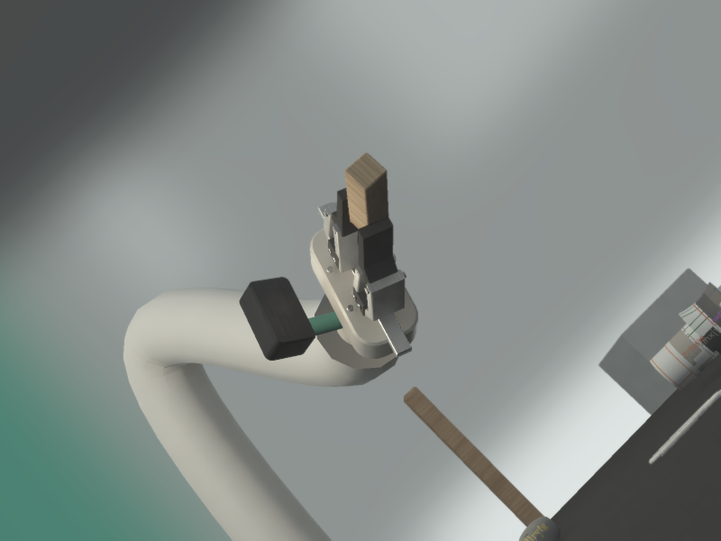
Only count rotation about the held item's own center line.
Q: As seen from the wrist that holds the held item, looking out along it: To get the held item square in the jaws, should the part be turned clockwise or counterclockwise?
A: Counterclockwise
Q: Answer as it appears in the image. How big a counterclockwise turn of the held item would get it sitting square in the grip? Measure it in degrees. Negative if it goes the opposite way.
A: -18
